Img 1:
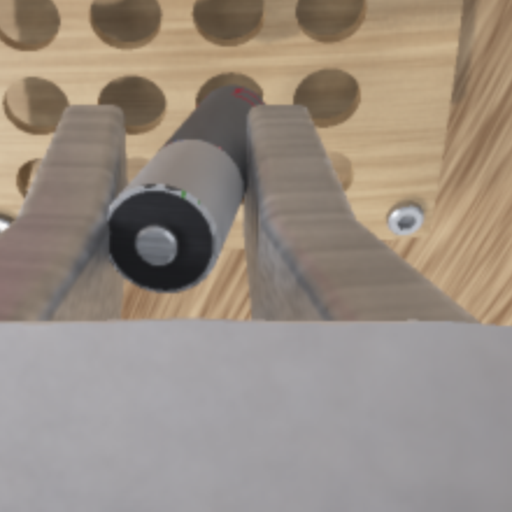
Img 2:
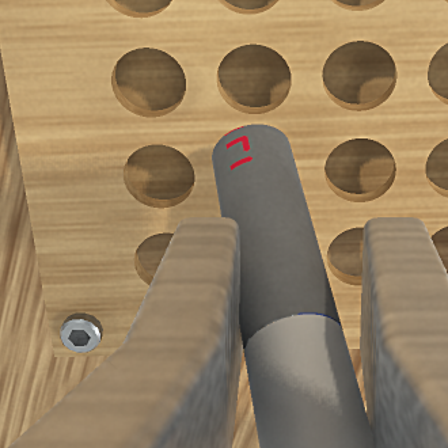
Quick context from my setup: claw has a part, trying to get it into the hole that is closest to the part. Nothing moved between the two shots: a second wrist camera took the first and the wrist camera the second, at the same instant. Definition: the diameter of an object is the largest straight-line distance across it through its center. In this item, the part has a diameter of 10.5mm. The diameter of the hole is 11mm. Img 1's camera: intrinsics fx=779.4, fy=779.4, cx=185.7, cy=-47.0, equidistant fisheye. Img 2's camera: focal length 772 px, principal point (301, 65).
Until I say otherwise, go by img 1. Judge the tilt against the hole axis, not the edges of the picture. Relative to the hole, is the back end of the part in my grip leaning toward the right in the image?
No

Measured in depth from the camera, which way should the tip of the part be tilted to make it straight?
Toward the camera

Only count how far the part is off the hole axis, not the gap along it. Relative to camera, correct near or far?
Far

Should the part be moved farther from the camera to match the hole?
Yes
